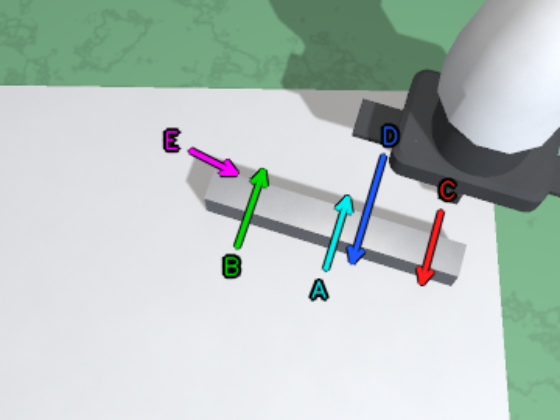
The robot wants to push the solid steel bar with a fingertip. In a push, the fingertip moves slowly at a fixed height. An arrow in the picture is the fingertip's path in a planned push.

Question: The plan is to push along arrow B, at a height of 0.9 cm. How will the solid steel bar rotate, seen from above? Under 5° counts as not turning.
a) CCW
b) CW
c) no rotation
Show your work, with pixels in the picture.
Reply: The push goes from [237, 246] to [263, 171].
In the picture, it goes mostly up.
The center of mass is at [333, 227].
The push's line passes left of the center of mass.
Pushing up, left of the center of mass, turns it clockwise.
Answer: b
